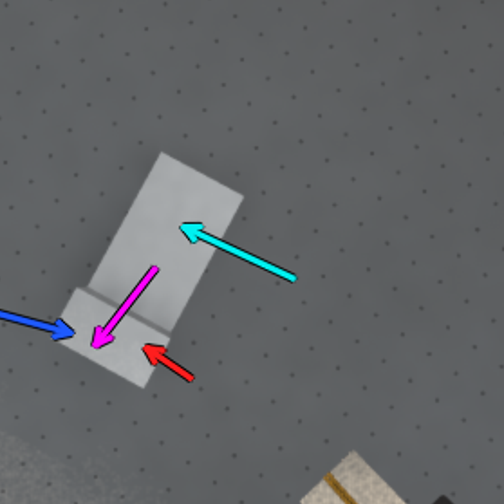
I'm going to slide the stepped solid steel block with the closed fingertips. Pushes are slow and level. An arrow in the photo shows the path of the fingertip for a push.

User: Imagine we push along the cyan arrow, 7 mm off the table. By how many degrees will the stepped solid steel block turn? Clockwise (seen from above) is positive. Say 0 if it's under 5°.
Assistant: -28
